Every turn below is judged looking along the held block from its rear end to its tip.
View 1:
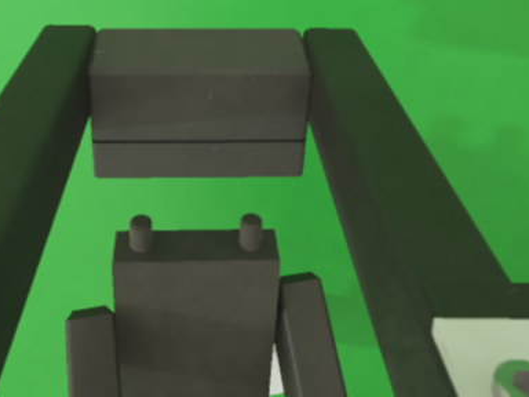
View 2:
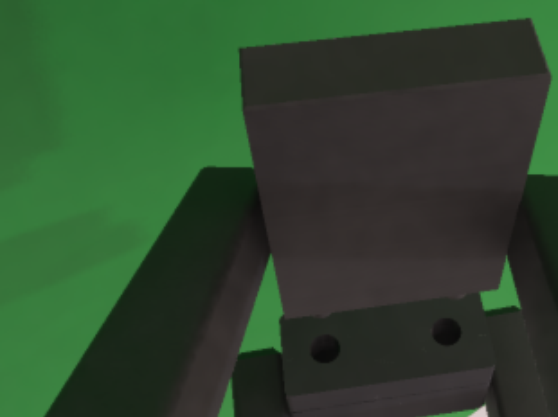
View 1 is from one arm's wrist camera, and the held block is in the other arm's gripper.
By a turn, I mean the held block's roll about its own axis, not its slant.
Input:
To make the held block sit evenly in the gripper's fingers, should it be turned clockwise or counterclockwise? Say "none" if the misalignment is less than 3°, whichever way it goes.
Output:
clockwise
